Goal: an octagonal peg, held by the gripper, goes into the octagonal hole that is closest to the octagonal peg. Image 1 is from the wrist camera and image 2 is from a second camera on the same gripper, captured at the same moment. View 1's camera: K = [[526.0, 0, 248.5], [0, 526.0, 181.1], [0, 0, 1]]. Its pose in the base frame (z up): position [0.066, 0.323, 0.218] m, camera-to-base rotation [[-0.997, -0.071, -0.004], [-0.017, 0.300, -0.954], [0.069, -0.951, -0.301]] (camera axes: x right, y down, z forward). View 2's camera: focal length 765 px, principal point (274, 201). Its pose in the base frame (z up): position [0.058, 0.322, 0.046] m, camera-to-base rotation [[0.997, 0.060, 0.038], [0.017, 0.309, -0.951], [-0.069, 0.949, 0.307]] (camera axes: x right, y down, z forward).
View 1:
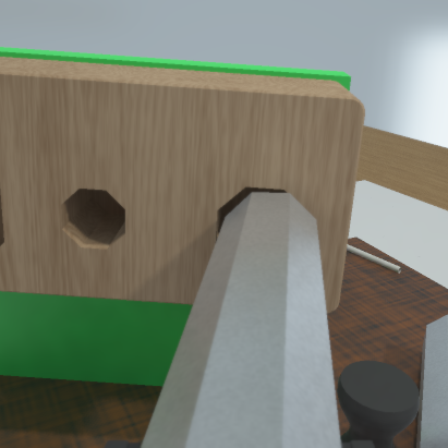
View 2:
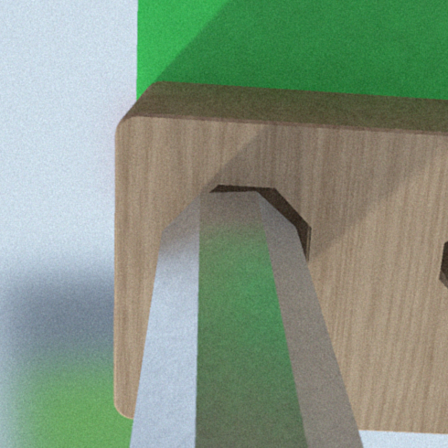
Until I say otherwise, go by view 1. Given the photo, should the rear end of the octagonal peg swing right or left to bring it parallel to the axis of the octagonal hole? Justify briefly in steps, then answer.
Leading end at (270, 234)
50 mm back along its center line: (263, 290)
If it were straight, that would be at (273, 293)
The difference has a component of 9.8 px left
At about 2.97 px/mm, that's 9.8 / 2.97 = 3.3 mm
Its rear end leans asin(3.3 / 50) = 4° that way, so its leading end points right
Answer: right

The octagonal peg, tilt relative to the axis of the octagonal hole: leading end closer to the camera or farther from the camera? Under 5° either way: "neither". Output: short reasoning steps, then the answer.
If it were straight, the octagonal peg would be seen about 23° from end-on
It's seen about 22° from end-on
Its rear end leans 23 - 22 = 1° closer to the camera, so its leading end points farther from the camera
Answer: neither

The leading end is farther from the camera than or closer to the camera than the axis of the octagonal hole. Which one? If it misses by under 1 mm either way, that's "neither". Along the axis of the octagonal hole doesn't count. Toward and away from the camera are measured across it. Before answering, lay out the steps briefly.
View 1: leading end at (270, 234), octagonal hole at (261, 231)
View 2: leading end at (229, 253), octagonal hole at (243, 249)
Let g be the gap along the axis, d the offset away from view 1's camera, and s the offset to the right in view 1
s ≈ 3.8 mm
In view 1 it looks 1.4 mm out along the axis: 0.39 g + 0.92 d - 0.02 s = 1.4
In view 2 it looks 1.2 mm out along the axis: 0.37 g - 0.92 d + 0.1 s = 1.2
Solving: g = 3.0 mm, d = 0.3 mm
Answer: neither

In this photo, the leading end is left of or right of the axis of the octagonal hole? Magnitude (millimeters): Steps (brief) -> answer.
Leading end at (270, 234), octagonal hole at (261, 231)
Gap along the axis ≈ 3.1 mm
Pushed straight in, it lands at (270, 231)
Its miss has a component of 8.8 px right
Scale that way ≈ 2.31 px/mm
Offset = 8.8 / 2.31 = 3.8 mm
Answer: right, 3.8 mm
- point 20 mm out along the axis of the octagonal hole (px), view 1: (261, 250)
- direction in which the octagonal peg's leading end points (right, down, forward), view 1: [0.08, -0.28, 0.96]
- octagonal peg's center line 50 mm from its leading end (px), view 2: (236, 338)
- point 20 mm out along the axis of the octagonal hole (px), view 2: (241, 277)
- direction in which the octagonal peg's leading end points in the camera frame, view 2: [-0.08, -0.33, 0.94]
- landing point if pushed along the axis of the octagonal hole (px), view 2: (230, 249)
